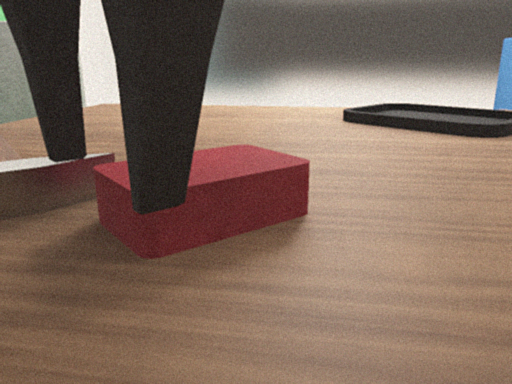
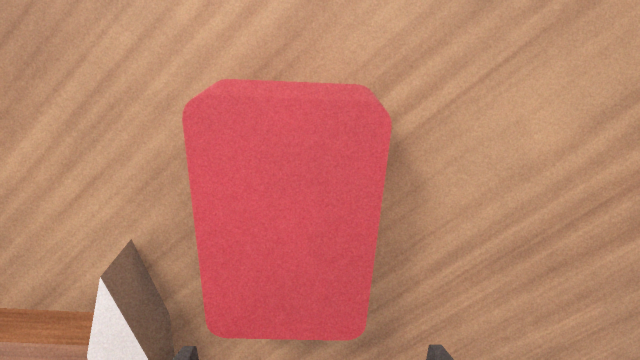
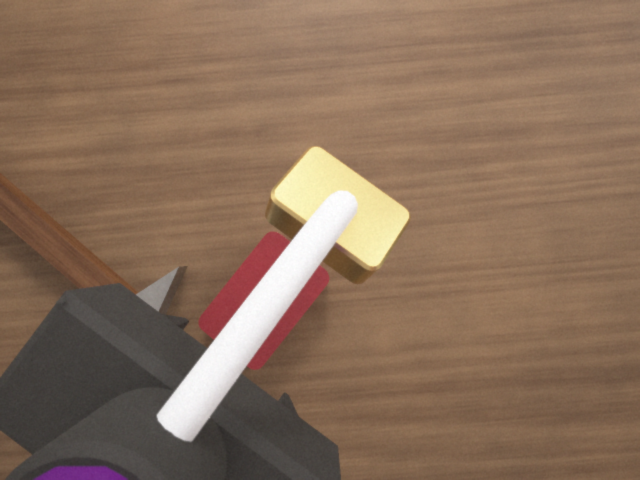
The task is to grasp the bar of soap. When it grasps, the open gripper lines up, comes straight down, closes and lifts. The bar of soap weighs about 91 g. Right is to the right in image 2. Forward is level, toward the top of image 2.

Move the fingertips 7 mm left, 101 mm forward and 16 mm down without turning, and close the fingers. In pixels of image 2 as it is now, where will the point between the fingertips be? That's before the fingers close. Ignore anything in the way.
[284, 47]

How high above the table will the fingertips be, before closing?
12 mm

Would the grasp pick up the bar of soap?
No

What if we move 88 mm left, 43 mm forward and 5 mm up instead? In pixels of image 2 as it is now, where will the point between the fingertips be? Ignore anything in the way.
[1, 269]

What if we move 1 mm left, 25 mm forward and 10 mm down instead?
[310, 281]
